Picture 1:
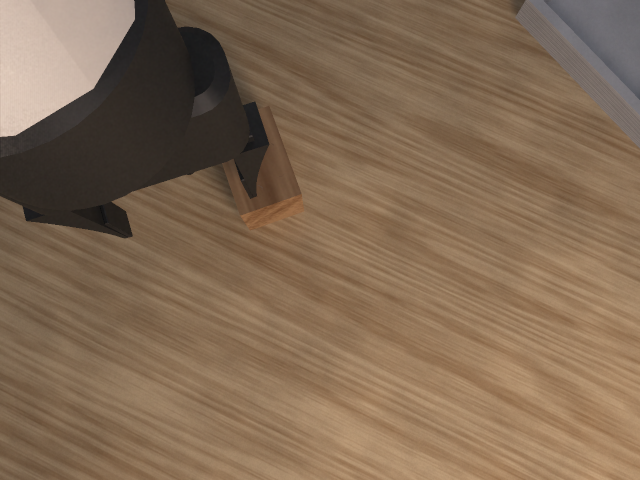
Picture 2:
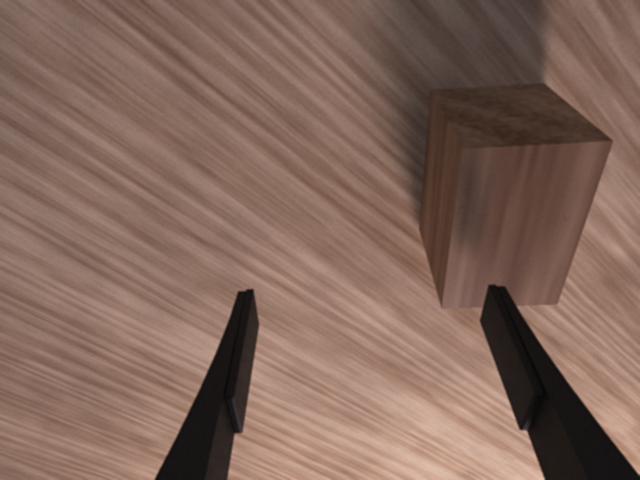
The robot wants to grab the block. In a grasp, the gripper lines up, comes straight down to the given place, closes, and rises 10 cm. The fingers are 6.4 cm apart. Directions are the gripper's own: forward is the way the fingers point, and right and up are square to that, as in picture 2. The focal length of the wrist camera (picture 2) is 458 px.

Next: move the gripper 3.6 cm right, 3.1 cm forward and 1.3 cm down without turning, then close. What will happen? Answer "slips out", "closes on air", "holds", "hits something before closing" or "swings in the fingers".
holds
